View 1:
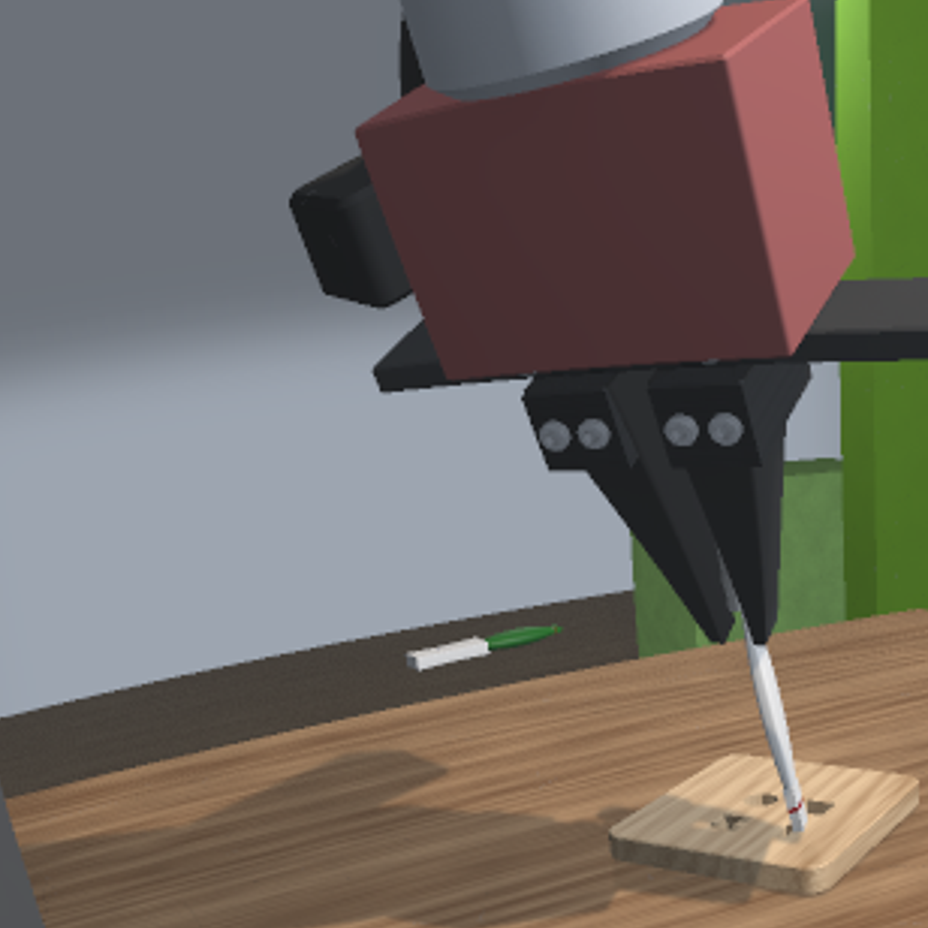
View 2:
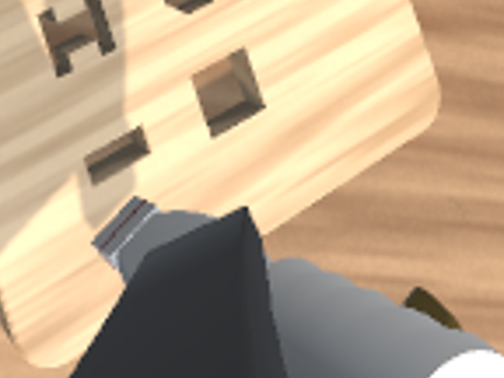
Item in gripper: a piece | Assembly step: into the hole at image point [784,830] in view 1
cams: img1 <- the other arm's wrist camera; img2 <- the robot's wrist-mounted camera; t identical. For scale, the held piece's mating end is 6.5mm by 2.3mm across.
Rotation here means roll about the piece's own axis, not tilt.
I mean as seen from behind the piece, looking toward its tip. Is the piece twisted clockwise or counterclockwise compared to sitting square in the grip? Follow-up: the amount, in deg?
Counterclockwise, 12 degrees
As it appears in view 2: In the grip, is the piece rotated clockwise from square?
No
